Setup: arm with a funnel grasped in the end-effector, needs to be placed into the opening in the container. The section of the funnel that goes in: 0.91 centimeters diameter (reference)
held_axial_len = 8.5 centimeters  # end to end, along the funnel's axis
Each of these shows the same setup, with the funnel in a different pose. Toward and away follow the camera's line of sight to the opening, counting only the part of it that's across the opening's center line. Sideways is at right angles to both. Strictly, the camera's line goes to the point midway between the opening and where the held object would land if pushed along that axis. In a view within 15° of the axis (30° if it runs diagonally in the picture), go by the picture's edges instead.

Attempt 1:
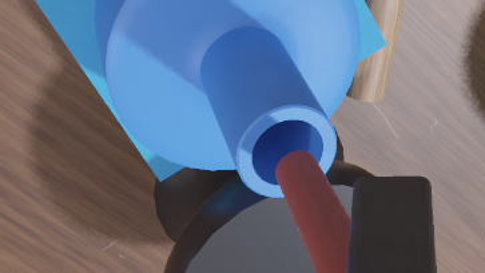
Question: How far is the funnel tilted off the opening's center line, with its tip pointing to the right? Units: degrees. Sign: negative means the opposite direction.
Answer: 0
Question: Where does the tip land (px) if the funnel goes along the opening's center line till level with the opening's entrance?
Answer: (287, 152)

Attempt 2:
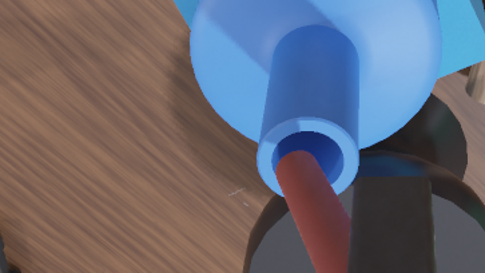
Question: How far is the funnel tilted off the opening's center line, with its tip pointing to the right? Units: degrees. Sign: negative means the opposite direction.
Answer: -18
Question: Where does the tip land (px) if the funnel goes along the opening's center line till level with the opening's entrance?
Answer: (298, 144)

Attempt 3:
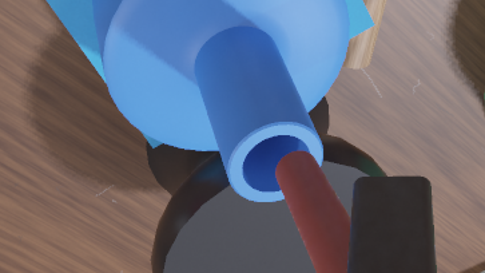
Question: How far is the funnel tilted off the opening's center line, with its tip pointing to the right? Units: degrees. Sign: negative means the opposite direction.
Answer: -2
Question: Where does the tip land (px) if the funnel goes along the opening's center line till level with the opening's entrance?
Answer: (277, 123)

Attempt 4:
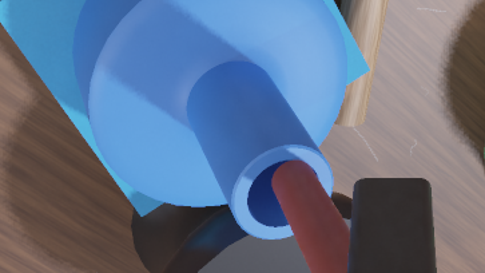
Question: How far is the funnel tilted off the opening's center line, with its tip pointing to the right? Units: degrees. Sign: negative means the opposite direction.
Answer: +1
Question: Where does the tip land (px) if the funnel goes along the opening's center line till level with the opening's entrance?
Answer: (292, 178)
